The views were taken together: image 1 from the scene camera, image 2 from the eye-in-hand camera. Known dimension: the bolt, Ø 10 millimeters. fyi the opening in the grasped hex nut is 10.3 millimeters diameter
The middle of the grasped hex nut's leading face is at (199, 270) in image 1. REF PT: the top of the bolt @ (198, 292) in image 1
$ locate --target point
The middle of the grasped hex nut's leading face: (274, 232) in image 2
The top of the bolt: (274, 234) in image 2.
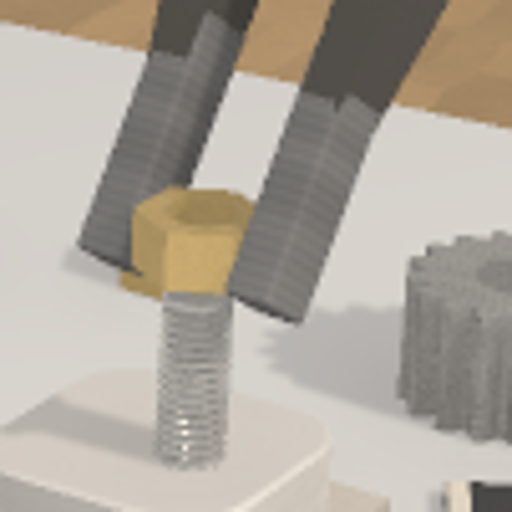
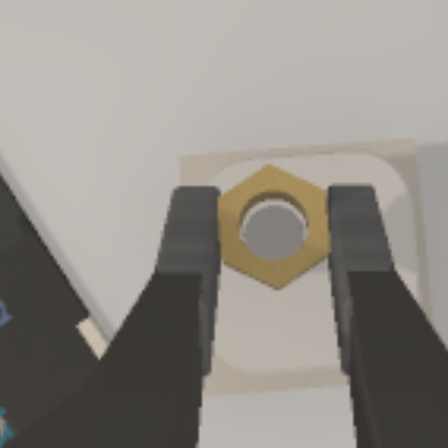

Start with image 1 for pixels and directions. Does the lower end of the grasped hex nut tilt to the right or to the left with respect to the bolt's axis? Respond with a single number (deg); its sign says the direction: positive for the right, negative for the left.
0
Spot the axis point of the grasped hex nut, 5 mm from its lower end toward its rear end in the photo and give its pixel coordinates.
(201, 236)
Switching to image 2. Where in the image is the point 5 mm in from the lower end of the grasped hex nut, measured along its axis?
(273, 228)
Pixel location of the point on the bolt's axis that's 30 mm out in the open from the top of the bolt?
(273, 205)
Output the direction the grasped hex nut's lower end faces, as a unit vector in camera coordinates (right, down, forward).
[0.00, 0.17, 0.98]
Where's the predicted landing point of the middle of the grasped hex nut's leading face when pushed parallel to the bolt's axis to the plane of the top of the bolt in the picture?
(274, 234)
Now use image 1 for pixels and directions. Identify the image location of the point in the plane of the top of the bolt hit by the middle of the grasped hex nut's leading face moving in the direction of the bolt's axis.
(198, 292)
